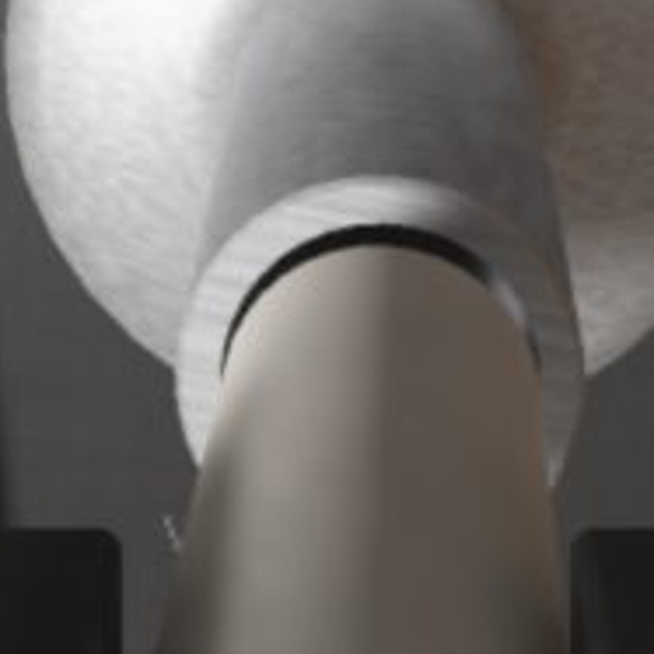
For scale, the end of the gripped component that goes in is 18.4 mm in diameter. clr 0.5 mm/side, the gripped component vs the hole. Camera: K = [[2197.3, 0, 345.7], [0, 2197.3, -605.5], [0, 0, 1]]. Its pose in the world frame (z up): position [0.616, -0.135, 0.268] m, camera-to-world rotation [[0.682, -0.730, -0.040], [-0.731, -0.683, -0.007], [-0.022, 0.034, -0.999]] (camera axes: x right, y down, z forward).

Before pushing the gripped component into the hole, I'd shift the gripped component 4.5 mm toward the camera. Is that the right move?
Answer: Not yet. That move goes the wrong way. Tilt the gripped component's rear end 3° toward the camera, pivoting on its tip. Move the gripped component 4.5 mm away from the camera. Then guide it straight in.
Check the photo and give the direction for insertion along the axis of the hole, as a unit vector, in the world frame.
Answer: [0.00, 0.00, -1.00]
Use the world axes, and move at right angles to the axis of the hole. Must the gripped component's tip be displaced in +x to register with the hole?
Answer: no
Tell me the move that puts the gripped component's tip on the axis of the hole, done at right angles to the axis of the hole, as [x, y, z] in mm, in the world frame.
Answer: [-3.3, -3.0, 0.0]
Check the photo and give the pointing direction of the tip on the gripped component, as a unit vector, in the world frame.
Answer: [0.05, 0.01, -1.00]
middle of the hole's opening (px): (380, 381)
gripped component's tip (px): (380, 399)
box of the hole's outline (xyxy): [220, 223, 540, 538]
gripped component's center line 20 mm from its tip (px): (365, 632)
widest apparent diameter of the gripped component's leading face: 318 px
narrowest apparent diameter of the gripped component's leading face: 301 px
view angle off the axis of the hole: 26°
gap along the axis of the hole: 11.2 mm
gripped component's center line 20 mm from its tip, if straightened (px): (377, 613)
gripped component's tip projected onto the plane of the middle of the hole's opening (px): (382, 308)
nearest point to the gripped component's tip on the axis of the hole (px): (379, 479)
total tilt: 3°
